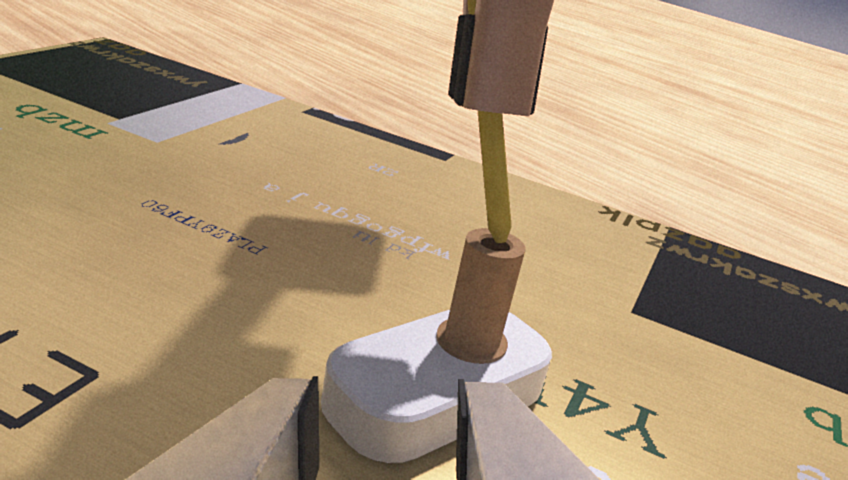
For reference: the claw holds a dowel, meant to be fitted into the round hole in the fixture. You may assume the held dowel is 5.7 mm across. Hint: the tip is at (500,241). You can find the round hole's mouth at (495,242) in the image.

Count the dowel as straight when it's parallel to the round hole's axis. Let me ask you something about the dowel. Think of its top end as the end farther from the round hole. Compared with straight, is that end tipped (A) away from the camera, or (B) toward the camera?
A

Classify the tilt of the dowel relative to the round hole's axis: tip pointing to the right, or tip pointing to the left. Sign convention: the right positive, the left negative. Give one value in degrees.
+17.8

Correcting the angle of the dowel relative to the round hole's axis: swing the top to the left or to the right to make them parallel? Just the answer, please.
right

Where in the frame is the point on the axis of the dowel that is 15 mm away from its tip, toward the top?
(495,179)

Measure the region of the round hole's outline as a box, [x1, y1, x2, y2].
[480, 235, 510, 250]

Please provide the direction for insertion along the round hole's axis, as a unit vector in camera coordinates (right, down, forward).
[-0.17, 0.87, 0.46]

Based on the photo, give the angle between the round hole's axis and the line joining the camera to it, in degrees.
63.5 deg

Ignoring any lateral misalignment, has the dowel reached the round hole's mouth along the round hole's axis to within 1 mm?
yes

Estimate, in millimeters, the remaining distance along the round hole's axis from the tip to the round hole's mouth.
0.6 mm

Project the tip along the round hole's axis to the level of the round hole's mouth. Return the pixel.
(500,243)
